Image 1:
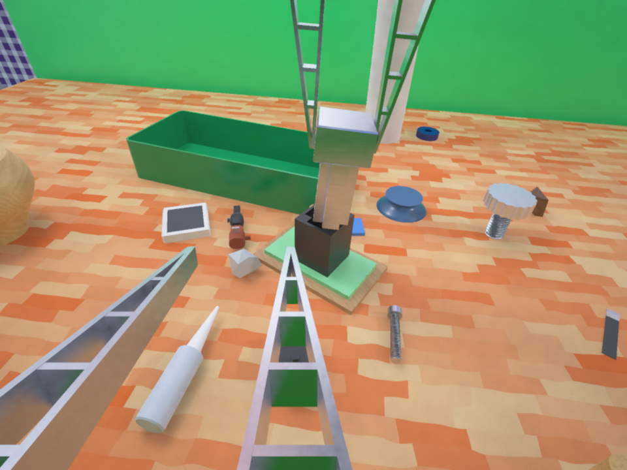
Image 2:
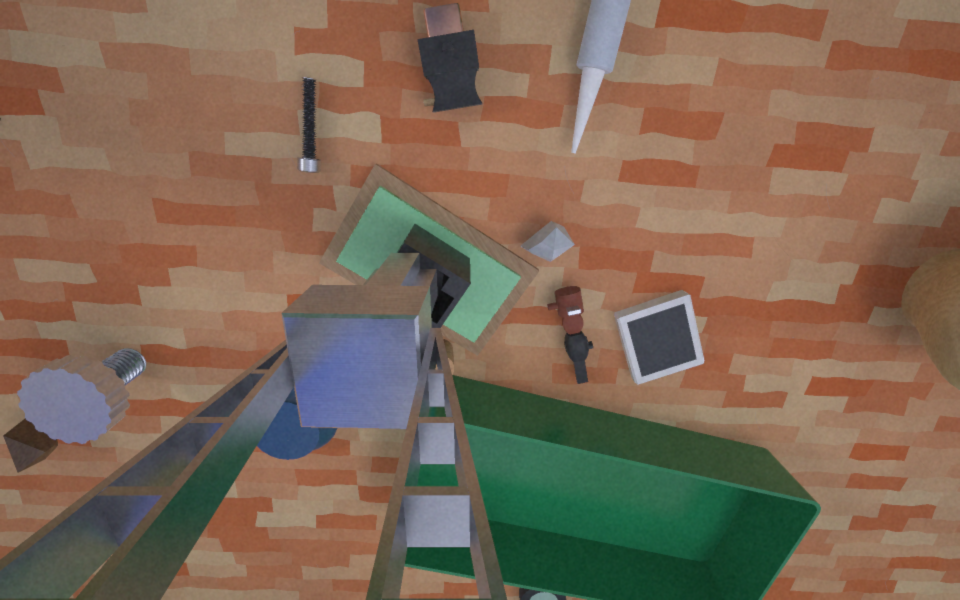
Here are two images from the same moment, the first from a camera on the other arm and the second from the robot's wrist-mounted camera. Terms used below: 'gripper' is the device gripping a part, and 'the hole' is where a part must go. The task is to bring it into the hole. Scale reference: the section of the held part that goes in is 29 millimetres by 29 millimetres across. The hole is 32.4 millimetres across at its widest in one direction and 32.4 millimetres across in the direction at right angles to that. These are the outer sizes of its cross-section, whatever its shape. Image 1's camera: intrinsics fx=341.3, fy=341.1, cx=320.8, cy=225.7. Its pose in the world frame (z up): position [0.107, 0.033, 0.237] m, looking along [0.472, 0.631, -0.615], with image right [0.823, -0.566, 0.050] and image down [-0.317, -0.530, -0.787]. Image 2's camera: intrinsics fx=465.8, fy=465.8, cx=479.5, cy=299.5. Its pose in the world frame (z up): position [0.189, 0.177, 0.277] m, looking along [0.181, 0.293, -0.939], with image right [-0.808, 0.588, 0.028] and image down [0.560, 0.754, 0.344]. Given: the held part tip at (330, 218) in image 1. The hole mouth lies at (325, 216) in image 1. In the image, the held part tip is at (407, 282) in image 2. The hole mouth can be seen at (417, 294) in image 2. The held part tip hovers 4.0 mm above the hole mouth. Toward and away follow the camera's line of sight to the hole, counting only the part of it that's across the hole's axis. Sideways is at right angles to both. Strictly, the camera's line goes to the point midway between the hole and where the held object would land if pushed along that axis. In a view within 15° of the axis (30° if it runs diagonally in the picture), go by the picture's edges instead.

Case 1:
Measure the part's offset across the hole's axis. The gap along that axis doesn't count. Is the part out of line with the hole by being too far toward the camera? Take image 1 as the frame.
Yes
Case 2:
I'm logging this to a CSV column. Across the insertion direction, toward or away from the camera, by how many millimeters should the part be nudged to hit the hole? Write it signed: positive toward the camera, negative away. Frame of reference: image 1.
-7.7
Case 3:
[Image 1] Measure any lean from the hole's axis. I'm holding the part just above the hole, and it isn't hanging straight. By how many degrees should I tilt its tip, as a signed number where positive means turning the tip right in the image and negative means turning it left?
4°
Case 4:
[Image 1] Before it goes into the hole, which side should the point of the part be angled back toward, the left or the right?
It should be angled back toward the right.
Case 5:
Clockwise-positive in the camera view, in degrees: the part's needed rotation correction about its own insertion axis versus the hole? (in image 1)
34°
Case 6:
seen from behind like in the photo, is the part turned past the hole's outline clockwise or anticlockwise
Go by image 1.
anticlockwise
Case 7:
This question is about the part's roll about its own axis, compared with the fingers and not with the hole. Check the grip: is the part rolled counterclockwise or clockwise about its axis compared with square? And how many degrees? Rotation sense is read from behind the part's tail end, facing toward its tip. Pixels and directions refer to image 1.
0°
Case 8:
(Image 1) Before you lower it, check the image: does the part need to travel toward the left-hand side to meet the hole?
Yes
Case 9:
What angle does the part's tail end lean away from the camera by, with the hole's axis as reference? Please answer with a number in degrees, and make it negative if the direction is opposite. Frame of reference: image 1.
2
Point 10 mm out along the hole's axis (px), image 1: (325, 207)
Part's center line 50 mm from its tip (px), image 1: (339, 165)
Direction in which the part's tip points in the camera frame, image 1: [-0.12, 0.80, 0.59]
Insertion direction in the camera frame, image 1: [-0.05, 0.79, 0.61]
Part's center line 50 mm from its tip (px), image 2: (382, 325)
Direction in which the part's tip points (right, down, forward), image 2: [0.04, -0.37, 0.93]
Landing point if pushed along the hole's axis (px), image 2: (407, 279)
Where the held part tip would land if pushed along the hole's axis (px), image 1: (330, 222)
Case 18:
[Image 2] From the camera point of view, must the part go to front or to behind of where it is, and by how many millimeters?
To behind, 5.8 mm
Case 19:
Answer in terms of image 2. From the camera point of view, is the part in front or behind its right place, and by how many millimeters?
In front, 5.8 mm
